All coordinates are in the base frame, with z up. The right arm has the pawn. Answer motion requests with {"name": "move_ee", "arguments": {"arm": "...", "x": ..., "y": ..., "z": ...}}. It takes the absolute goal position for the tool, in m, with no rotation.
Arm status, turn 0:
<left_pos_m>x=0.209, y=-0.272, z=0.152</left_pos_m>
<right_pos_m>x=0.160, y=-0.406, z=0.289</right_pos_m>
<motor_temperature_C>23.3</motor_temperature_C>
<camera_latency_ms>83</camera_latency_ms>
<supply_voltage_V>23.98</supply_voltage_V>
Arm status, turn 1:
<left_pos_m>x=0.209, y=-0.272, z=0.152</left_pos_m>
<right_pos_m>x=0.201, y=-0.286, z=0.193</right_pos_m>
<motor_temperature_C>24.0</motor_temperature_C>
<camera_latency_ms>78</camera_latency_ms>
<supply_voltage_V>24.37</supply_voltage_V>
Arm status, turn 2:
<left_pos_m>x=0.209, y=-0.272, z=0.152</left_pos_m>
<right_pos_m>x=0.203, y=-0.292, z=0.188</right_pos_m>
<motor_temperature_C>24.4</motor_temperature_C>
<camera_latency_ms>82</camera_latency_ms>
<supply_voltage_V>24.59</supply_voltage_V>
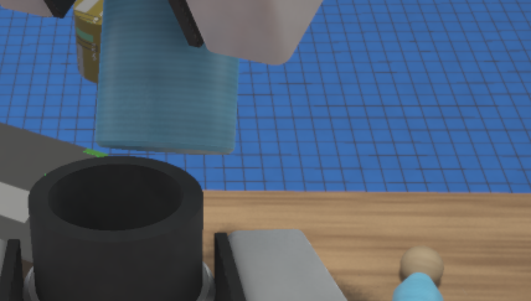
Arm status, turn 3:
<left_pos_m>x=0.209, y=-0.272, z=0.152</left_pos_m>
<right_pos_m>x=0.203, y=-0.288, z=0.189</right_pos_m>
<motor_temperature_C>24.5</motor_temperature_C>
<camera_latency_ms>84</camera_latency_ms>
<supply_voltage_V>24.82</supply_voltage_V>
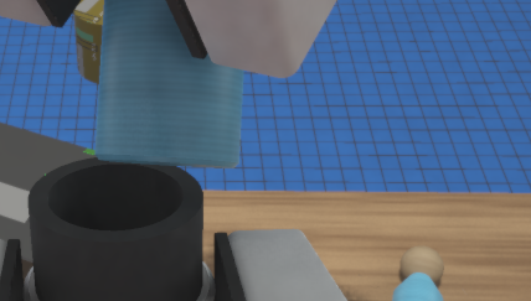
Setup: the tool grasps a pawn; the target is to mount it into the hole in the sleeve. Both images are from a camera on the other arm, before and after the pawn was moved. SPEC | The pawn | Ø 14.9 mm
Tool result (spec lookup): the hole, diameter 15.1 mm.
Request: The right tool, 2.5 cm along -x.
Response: {"name": "move_ee", "arguments": {"arm": "right", "x": 0.178, "y": -0.288, "z": 0.189}}

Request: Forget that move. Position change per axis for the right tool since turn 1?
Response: x=0.002, y=-0.002, z=-0.004
